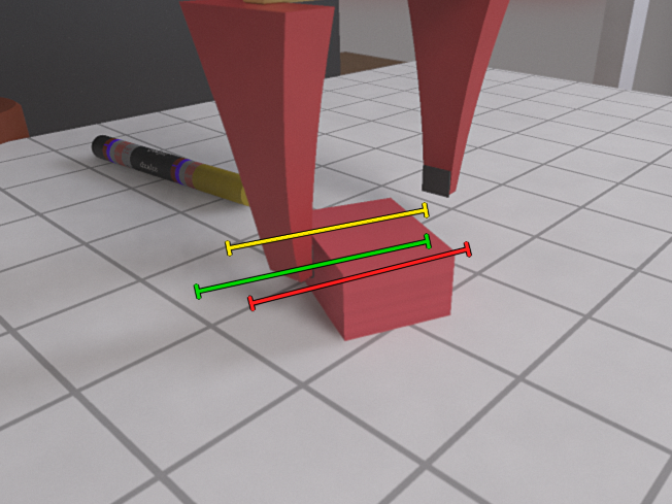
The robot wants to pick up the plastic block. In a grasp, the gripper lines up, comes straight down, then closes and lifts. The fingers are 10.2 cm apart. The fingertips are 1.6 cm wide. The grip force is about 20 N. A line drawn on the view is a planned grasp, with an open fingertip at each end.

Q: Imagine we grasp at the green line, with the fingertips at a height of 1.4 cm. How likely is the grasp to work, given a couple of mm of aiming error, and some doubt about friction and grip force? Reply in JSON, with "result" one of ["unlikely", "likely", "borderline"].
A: {"result": "likely"}
